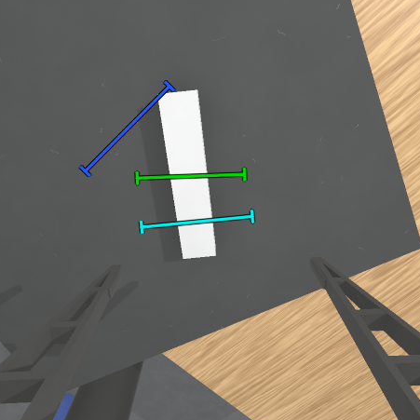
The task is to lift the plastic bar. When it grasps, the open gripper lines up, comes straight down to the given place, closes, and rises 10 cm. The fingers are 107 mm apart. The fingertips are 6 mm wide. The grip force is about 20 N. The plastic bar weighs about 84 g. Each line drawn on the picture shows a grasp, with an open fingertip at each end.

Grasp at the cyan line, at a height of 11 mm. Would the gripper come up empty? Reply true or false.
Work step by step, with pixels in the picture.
Open fingertips: [141, 227] and [252, 216]
Way in: clear.
The fingers overlap it by 8 mm from their tips.
Width at the pads: 31 mm
Once gripped, the pads press on it head-on.
Weight: about 84 g
Center of mass: [190, 179], 42 mm horizontally from the middle of where it's gripped
The pads can hold that.
Answer: false
